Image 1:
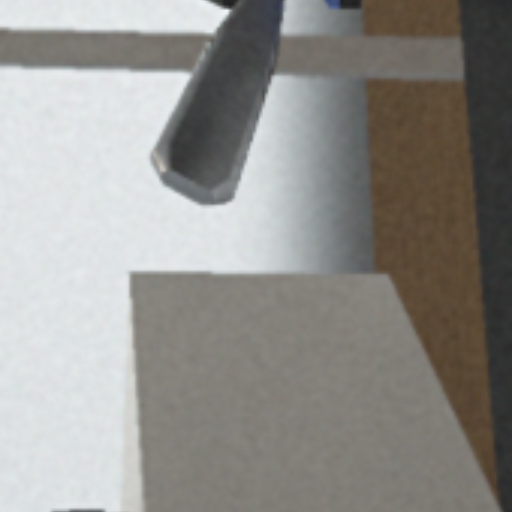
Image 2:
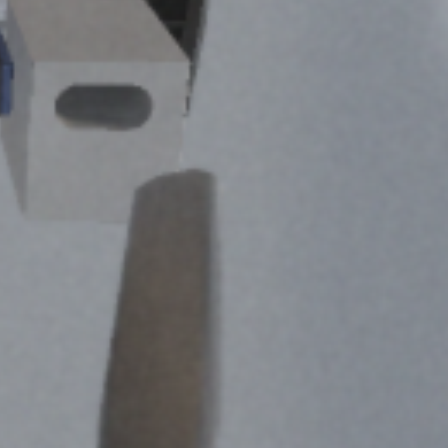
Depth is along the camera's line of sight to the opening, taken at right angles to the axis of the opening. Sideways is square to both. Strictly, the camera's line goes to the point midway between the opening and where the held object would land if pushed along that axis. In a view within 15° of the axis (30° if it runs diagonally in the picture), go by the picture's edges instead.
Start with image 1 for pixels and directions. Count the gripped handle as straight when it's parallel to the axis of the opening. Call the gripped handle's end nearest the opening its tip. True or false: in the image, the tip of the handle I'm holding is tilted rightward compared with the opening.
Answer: False
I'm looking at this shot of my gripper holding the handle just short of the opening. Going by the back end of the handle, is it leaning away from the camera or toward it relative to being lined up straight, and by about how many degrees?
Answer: Away from the camera, 5°
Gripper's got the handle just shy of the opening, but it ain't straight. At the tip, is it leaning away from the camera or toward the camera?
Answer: Toward
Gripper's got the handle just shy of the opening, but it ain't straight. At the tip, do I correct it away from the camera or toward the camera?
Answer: Away
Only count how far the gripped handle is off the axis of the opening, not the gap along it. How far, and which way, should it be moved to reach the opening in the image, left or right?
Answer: 5 mm right
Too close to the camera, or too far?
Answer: Too close.
